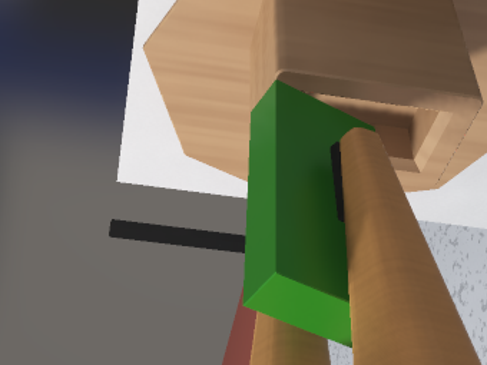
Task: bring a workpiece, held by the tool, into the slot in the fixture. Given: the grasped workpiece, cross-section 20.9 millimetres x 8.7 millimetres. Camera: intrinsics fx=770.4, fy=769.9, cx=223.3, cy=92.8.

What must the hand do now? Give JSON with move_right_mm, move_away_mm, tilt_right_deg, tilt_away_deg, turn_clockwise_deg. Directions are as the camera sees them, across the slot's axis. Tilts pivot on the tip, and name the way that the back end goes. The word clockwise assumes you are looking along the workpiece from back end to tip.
{"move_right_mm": 8.7, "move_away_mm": 10.0, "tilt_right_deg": 1, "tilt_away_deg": 6, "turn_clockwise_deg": -19}
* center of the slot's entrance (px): (361, 133)
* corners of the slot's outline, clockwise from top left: (303, 98), (441, 117), (415, 166), (286, 149)
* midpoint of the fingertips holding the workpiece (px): (322, 166)
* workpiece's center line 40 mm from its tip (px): (323, 301)
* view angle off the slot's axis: 47.7 degrees
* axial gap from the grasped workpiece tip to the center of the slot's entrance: 0.43 cm
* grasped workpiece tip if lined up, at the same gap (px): (364, 150)
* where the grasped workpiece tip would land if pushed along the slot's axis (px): (311, 102)
